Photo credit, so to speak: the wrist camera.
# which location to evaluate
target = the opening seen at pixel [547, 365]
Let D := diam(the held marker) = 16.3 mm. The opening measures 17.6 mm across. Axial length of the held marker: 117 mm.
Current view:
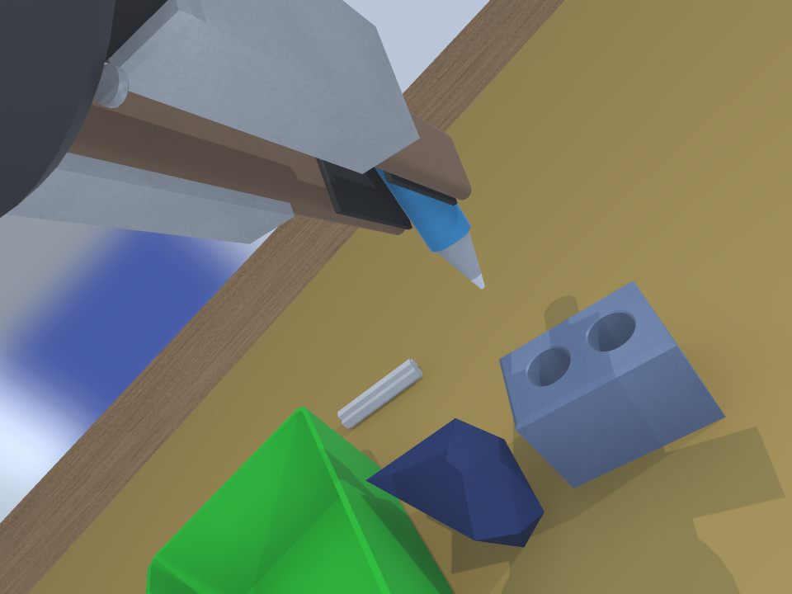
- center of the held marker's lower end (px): x=482, y=287
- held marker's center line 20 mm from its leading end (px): x=453, y=242
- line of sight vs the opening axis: 50°
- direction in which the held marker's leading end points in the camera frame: [0.55, 0.77, 0.32]
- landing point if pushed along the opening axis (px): x=538, y=351

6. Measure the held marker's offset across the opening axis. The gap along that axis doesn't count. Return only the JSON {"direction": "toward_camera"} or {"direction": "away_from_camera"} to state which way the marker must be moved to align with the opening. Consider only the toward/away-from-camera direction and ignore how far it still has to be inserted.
{"direction": "toward_camera"}

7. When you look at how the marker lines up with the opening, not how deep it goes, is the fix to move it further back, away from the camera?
No

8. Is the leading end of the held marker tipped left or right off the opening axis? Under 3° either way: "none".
left

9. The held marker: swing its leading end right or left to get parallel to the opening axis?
right

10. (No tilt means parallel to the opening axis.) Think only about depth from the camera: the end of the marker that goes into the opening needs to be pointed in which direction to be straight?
Away from the camera
